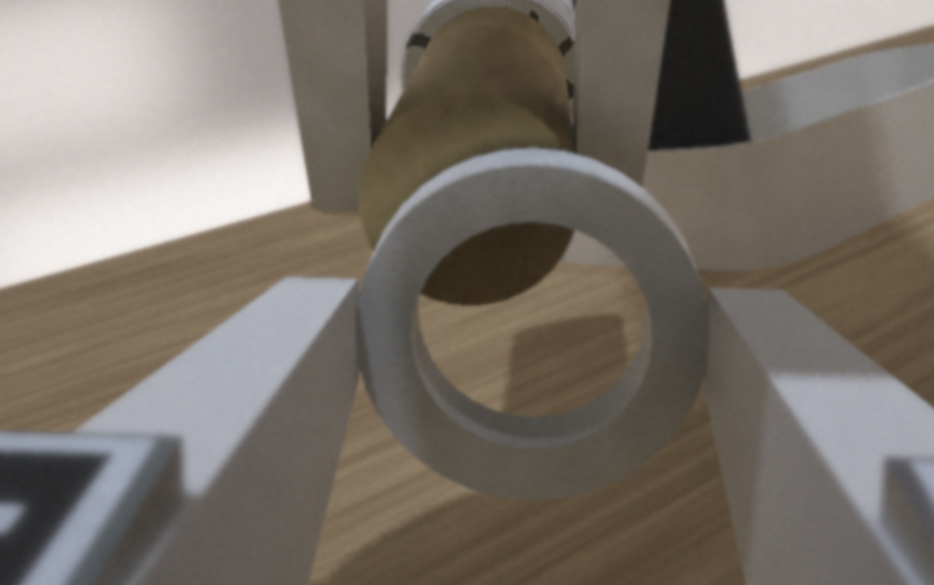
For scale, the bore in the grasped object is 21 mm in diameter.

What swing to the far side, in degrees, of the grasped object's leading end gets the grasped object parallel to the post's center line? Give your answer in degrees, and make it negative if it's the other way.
0
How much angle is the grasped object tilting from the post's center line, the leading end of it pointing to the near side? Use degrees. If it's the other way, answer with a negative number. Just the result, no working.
0
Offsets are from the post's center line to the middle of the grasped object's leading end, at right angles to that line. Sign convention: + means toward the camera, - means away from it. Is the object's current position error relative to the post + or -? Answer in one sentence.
The error is -.
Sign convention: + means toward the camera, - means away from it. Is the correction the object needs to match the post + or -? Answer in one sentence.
The correction is +.
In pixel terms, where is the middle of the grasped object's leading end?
[531, 310]
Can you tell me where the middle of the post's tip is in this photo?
[468, 201]
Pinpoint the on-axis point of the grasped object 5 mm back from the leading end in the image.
[531, 333]
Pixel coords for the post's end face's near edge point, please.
[478, 94]
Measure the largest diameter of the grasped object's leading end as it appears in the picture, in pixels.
336
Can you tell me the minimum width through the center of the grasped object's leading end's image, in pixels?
315
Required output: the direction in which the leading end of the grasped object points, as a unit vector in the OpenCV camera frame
[0.04, -0.17, 0.99]
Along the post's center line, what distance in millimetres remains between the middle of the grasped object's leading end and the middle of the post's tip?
1.3 mm
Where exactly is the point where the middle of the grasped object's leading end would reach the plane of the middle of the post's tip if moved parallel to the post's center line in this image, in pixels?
[531, 305]
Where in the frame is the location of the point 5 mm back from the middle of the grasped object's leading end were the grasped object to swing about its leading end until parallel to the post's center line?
[531, 333]
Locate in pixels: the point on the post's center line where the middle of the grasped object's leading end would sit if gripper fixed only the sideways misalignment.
[467, 205]
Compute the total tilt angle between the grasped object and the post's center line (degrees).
0
